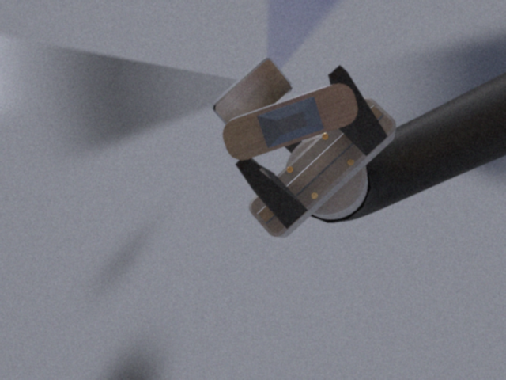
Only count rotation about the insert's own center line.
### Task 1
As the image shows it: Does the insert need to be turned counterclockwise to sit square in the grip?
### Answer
yes

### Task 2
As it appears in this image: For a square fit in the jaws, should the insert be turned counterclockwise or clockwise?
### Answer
counterclockwise
